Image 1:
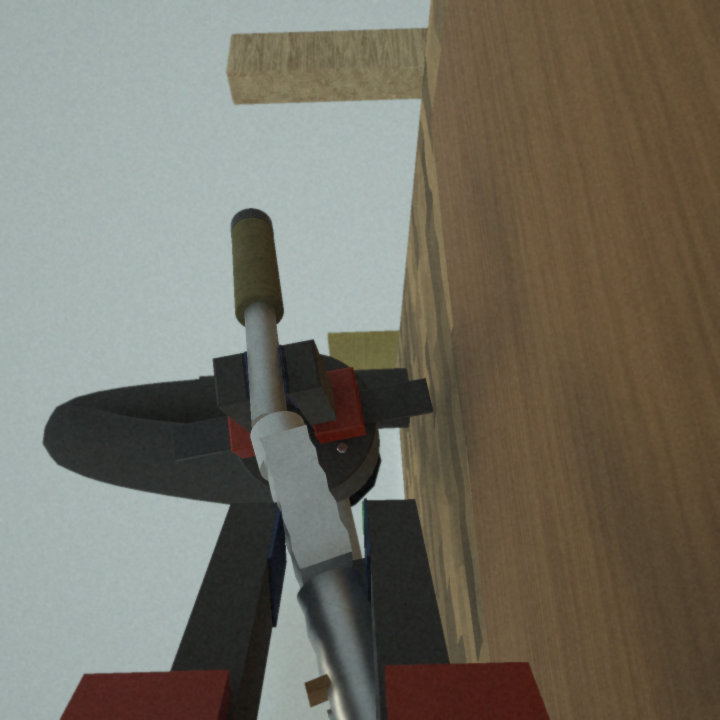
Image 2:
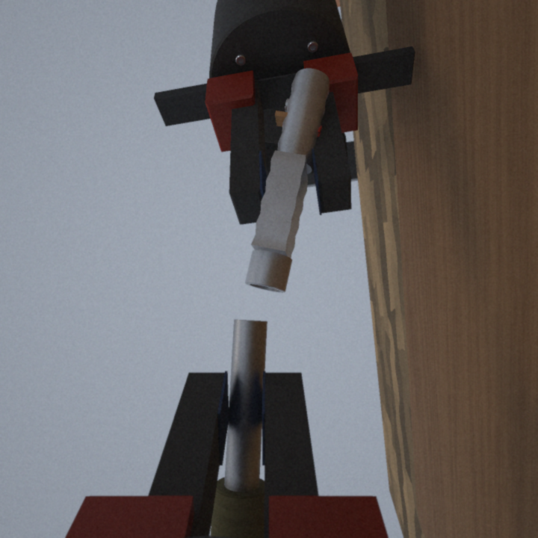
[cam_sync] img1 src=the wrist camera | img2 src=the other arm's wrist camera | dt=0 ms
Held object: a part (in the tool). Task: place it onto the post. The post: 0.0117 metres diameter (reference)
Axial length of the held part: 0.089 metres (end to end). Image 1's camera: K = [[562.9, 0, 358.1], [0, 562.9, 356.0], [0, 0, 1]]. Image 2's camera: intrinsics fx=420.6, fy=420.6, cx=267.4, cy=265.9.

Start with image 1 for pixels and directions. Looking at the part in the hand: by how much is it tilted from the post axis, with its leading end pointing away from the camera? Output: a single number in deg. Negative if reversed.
4
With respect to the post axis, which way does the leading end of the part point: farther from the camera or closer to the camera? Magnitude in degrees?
farther, 4°
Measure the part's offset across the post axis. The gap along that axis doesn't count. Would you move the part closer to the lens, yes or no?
No
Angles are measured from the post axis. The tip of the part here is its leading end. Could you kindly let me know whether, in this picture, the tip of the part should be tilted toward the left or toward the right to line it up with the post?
The tip should be tilted toward the right.
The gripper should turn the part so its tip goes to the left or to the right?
So the tip goes to the right.
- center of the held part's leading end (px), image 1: (277, 430)
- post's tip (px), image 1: (270, 424)
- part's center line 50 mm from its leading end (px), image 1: (330, 587)
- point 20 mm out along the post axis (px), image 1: (275, 477)
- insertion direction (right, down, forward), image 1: [-0.18, -0.70, 0.69]
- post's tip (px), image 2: (250, 320)
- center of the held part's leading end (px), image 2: (264, 287)
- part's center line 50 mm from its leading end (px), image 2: (292, 166)
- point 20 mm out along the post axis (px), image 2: (253, 263)
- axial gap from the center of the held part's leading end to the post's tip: 12.4 mm
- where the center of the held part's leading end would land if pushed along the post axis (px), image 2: (263, 320)
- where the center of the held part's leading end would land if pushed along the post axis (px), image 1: (274, 398)
